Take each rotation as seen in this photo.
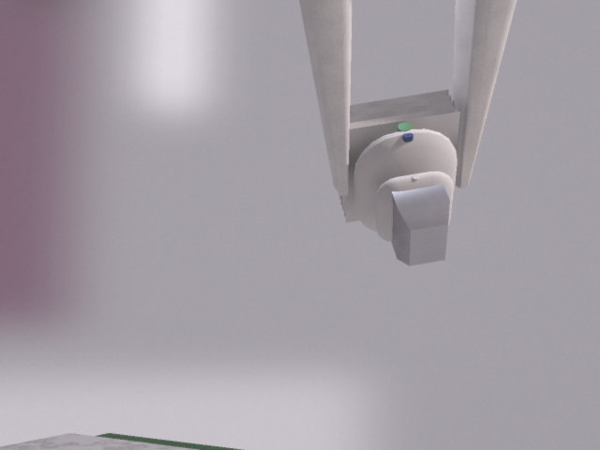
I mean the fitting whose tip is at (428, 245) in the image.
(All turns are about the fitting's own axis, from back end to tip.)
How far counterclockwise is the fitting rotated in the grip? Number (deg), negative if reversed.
+8.1
